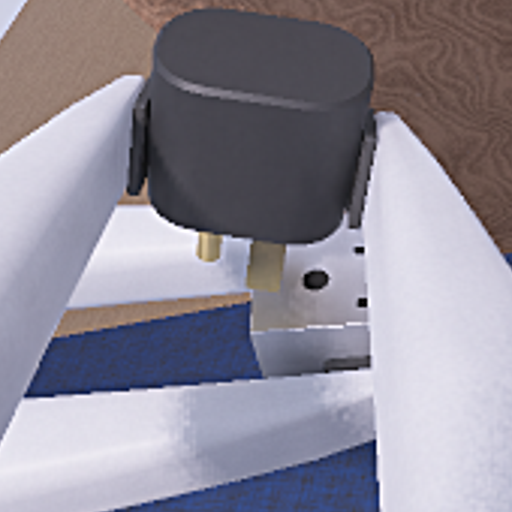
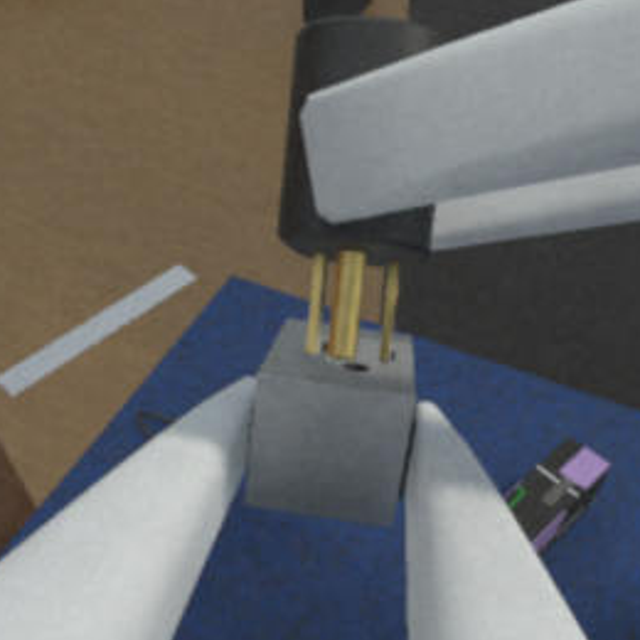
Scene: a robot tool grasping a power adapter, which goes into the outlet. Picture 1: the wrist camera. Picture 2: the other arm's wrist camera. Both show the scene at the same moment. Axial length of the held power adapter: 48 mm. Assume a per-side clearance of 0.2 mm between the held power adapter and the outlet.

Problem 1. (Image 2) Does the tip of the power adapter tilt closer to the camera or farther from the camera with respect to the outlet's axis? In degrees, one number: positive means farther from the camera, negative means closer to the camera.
-16
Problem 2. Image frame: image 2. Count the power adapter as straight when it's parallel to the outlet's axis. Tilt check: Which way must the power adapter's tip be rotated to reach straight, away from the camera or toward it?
The tip must be rotated 16° away from the camera.
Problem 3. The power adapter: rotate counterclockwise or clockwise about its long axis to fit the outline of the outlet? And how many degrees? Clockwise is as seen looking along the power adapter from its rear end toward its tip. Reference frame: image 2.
4 deg counterclockwise
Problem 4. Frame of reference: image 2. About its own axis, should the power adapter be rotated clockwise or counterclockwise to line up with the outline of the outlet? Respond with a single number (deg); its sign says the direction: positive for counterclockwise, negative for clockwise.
4
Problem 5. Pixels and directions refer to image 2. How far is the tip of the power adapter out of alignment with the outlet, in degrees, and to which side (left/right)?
2 degrees, right
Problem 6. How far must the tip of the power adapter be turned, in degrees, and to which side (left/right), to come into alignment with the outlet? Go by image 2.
2 degrees, left
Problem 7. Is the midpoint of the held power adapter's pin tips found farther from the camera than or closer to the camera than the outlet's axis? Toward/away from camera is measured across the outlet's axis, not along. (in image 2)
closer
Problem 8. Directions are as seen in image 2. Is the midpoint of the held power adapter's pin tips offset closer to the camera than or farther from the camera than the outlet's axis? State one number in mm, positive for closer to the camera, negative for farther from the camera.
20
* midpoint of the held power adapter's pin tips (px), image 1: (238, 259)
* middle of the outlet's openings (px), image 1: (346, 277)
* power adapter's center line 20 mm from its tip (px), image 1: (248, 182)
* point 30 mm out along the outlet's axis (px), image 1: (326, 162)
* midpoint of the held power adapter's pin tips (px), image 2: (344, 358)
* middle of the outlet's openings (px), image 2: (357, 358)
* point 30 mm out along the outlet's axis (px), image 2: (380, 198)
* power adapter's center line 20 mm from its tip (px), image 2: (358, 238)
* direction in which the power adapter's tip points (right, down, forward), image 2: [-0.11, 0.99, 0.13]
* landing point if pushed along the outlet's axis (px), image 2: (340, 389)
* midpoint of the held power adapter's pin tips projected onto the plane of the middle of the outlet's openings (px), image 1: (244, 278)
